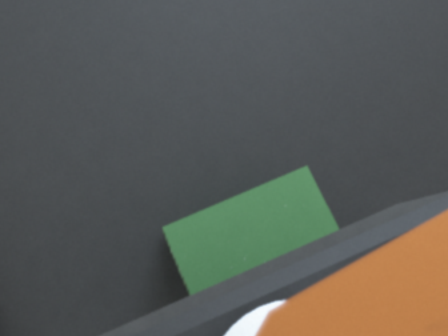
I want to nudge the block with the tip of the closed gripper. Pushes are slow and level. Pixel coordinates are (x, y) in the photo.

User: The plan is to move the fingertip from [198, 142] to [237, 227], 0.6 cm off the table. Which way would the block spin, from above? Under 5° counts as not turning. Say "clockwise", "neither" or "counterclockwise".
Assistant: neither
